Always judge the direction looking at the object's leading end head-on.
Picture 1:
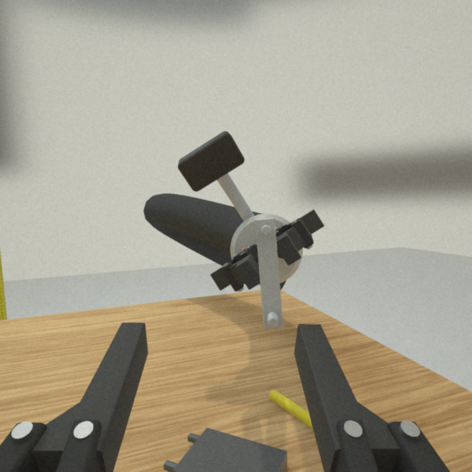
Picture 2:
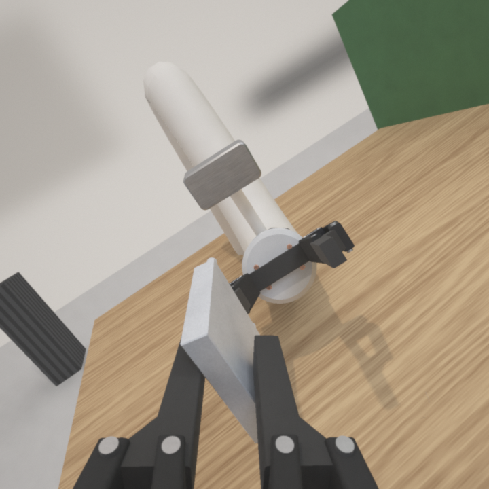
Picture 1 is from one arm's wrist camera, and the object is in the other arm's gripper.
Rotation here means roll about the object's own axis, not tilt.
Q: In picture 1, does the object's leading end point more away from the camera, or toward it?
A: Toward

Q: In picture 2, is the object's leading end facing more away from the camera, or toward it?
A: Away

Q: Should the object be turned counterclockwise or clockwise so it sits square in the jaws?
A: Counterclockwise
